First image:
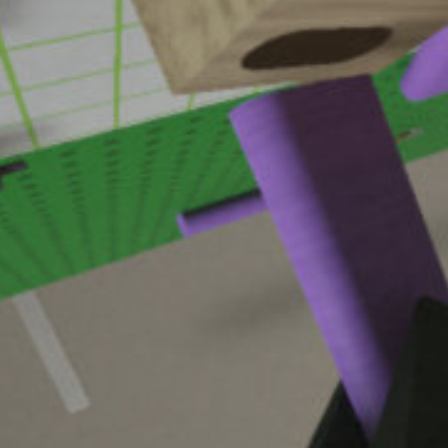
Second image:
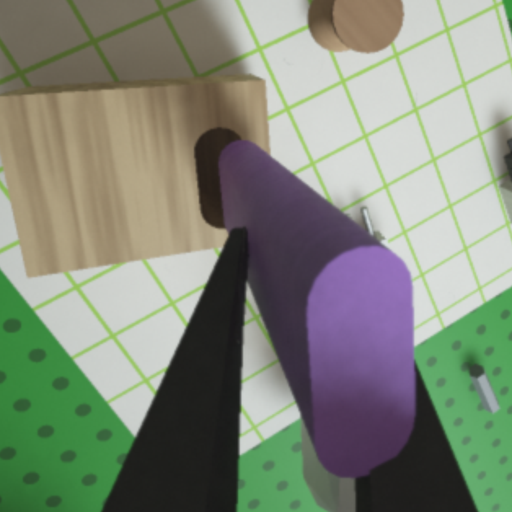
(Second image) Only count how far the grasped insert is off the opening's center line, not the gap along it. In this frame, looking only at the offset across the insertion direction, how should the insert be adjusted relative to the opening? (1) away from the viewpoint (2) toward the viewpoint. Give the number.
2
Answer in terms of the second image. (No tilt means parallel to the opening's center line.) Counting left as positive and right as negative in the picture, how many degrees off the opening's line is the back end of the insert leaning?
-4°
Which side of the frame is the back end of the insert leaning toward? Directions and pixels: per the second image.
Right
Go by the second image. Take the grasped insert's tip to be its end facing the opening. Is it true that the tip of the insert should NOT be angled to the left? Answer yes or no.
yes
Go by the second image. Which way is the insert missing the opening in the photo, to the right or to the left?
It's missing it to the right.
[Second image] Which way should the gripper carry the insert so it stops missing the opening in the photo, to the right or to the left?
It should carry it to the left.
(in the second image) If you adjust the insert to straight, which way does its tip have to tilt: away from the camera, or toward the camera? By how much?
Toward the camera, 2 degrees
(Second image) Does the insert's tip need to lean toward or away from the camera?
It needs to lean toward the camera.
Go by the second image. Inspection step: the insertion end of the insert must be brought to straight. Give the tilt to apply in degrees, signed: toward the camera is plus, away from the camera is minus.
2°
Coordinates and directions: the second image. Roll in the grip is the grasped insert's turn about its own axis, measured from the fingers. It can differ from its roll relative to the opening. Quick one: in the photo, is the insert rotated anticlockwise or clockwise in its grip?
It's rotated anticlockwise in its grip.
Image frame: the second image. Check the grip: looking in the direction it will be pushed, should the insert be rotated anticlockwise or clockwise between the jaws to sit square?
It should be rotated clockwise between the jaws.
